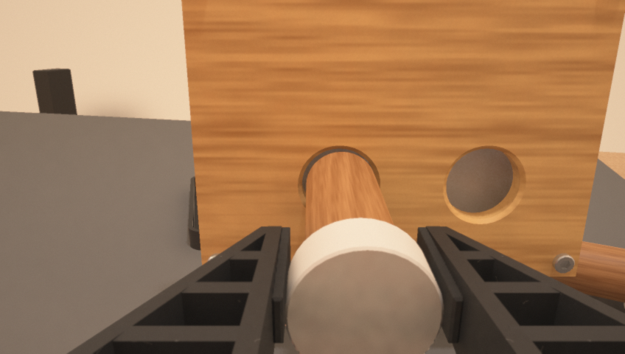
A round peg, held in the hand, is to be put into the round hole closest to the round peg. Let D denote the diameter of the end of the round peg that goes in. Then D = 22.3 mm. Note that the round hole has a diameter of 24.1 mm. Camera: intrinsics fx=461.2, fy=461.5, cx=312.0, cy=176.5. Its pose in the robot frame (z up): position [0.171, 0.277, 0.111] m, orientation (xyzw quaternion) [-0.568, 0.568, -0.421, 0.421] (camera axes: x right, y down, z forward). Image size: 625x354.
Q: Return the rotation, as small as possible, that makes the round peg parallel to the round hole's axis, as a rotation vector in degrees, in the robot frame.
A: [0, 3, 0]
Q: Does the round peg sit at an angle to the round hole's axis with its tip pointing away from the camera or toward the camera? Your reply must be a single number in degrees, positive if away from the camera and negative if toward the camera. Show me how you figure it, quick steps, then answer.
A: Tip at (340, 185)
50 mm back along its center line: (355, 267)
If it were straight, that would be at (354, 256)
The difference has a component of 10.8 px away from the camera
At about 4.13 px/mm, that's 10.8 / 4.13 = 2.6 mm
Its rear end leans asin(2.6 / 50) = 3° that way, so its tip points toward the camera
Final answer: -3
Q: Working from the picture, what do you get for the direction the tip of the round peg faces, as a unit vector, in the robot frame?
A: [1.00, 0.00, 0.05]
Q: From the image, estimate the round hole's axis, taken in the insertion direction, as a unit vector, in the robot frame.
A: [1.00, 0.00, 0.00]
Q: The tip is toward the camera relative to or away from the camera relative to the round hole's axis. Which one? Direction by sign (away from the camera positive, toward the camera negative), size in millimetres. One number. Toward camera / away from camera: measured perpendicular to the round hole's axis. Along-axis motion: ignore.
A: -0.4
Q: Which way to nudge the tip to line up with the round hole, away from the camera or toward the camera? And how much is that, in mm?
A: 0.4 mm away
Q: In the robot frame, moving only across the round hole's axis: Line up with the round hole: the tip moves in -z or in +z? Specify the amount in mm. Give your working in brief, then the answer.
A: Move right ≈ -0.6 mm, along [0.00, -0.98, 0.19]
Move away from the camera ≈ 0.4 mm, along [0.00, -0.19, -0.98]
z: -0.6 × 0.19 + 0.4 × -0.98 = -0.5 mm
Final answer: 0.5 mm -z
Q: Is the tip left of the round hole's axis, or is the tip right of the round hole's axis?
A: right
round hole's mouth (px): (339, 185)
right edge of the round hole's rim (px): (375, 179)
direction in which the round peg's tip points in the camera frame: [0.00, -0.34, 0.94]
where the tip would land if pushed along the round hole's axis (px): (340, 184)
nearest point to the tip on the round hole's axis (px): (339, 186)
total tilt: 3 degrees
